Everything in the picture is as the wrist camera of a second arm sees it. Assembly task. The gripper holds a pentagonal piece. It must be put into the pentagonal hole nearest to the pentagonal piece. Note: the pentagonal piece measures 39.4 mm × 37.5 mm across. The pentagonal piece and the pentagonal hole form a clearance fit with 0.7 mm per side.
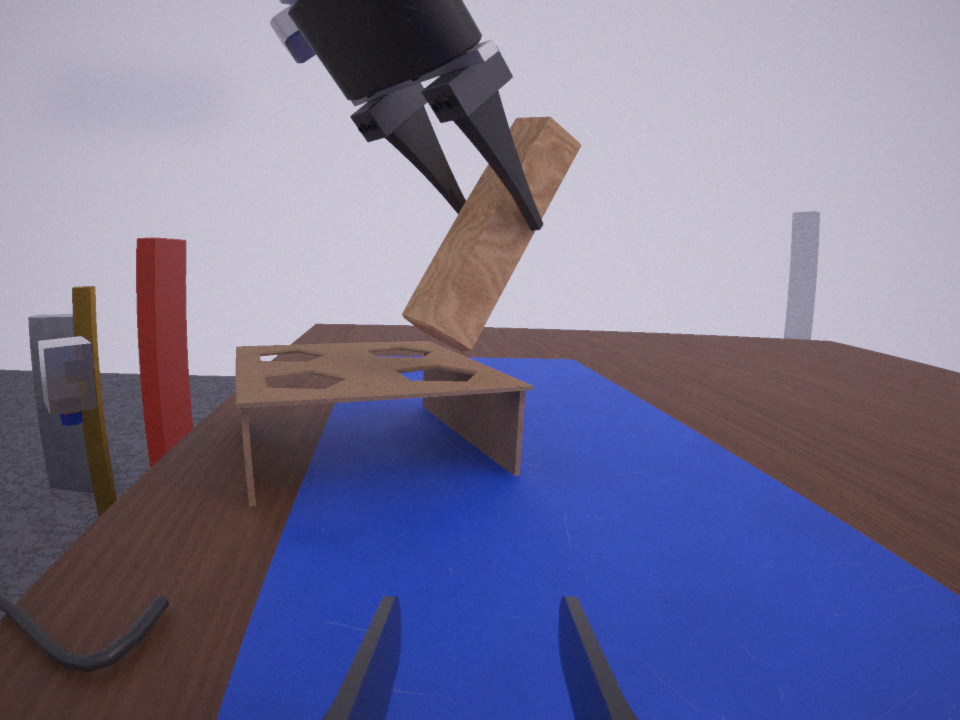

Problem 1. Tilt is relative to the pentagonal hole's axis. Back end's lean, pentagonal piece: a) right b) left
a

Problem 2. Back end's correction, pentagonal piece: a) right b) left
b

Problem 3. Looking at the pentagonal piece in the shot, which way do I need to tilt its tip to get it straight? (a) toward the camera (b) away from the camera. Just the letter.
b

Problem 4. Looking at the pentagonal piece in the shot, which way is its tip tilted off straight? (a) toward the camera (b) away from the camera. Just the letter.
a

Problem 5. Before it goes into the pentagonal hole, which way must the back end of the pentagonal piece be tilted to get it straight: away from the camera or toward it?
The back end must be tilted 14.1° toward the camera.
